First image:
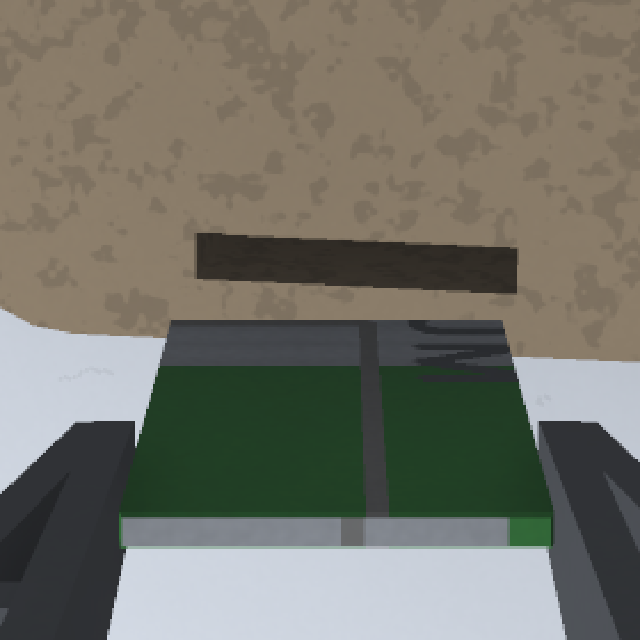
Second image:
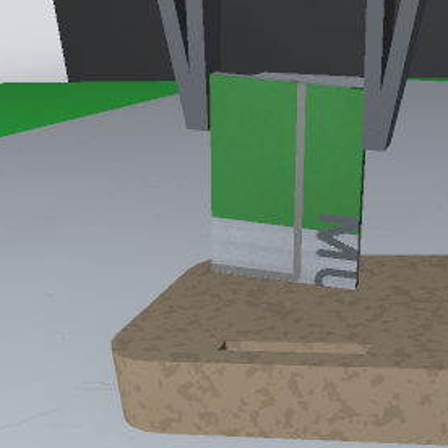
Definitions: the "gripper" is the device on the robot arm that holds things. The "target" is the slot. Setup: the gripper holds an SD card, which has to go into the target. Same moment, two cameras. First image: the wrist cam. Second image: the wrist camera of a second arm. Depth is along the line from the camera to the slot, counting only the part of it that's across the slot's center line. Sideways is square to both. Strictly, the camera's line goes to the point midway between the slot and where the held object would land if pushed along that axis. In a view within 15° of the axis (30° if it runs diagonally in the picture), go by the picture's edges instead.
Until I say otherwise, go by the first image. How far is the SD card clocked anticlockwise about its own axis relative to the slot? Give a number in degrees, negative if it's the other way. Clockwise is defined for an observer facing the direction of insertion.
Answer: 0
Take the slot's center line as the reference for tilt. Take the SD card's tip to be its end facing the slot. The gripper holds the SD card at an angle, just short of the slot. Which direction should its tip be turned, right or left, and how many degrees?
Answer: Right, 7 degrees
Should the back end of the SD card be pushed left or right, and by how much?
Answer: Left, 7°
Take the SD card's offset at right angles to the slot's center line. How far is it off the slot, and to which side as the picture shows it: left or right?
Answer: 1 mm to the right
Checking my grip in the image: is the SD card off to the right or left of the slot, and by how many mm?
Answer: Right, 1 mm
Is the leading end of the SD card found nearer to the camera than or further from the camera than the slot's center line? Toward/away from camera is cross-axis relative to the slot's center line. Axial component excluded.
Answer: Further
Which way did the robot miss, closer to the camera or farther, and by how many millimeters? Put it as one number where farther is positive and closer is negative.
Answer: +1 mm
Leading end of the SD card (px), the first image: [336, 332]
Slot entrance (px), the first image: [354, 263]
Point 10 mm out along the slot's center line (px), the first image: [338, 302]
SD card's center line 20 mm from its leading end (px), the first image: [336, 443]
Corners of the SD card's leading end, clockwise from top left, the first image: [171, 319], [501, 319], [501, 346], [172, 346]
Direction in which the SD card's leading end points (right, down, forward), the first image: [0.00, -0.21, 0.98]
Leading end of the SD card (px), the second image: [284, 279]
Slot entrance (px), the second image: [293, 347]
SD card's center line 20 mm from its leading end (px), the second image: [287, 159]
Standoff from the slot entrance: 13 mm
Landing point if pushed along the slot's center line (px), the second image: [292, 350]
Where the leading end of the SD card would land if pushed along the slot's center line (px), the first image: [357, 279]
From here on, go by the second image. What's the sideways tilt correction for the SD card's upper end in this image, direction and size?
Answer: Left, 7°
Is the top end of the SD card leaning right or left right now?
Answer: Right
